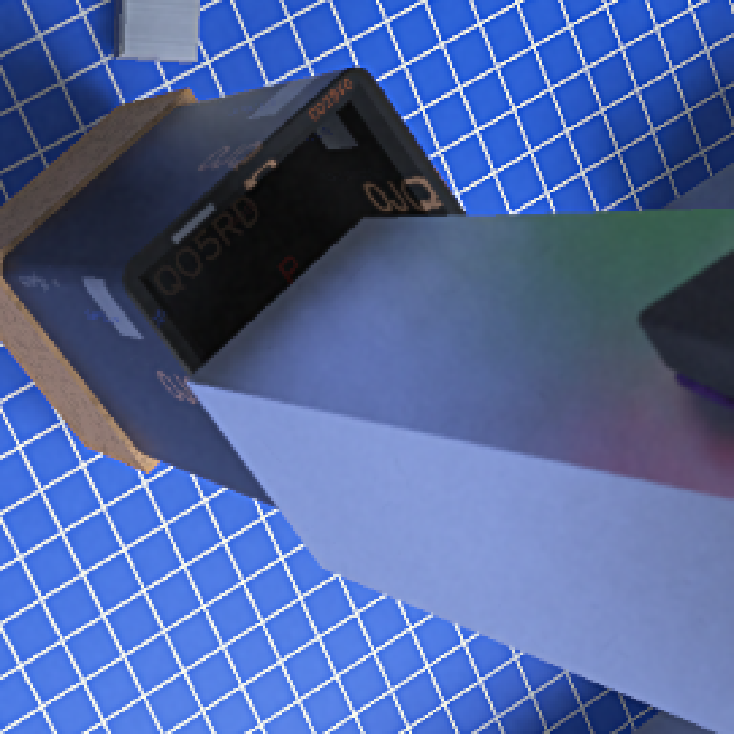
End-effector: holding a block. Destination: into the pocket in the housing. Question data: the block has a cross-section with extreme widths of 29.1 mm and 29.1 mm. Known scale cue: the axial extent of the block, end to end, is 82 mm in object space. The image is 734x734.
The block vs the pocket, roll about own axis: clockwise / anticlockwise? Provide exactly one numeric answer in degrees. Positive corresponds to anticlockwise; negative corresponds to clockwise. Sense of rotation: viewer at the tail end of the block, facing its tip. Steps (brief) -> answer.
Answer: Across its tip, its midline runs from [256, 471] to [417, 318]
Matched to the pocket, that would run from [257, 472] to [417, 317]
So it's rolled about 1° clockwise
Final answer: -1
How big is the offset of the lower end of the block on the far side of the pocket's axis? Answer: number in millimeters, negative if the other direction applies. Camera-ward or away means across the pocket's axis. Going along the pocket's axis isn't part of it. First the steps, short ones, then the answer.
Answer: Tip at [338, 393], pocket at [334, 295]
Gap along the axis ≈ 10.5 mm
Pushed straight in, it lands at [288, 383]
Its miss has a component of 31.8 px nearer to the camera
Scale that way ≈ 7.1 px/mm
Offset = 31.8 / 7.1 = 4.5 mm
Final answer: -4.5
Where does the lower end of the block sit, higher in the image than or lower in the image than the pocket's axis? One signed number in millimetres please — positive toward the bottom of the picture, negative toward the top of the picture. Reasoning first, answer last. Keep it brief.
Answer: Tip at [338, 393], pocket at [334, 295]
Gap along the axis ≈ 10.5 mm
Pushed straight in, it lands at [288, 383]
Its miss has a component of 93.0 px toward the bottom of the picture
Scale that way ≈ 7.96 px/mm
Offset = 93.0 / 7.96 = 11.7 mm
Final answer: 11.7
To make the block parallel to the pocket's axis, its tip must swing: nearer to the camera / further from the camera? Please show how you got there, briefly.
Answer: Tip at [338, 393]
30 mm back along its center line: [544, 432]
If it were straight, that would be at [530, 434]
The difference has a component of 13.2 px further from the camera
At about 9.12 px/mm, that's 13.2 / 9.12 = 1.4 mm
Its tail end leans asin(1.4 / 30) = 3° that way, so its tip points nearer to the camera
Final answer: further
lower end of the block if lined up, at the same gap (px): [387, 300]
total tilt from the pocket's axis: 3°
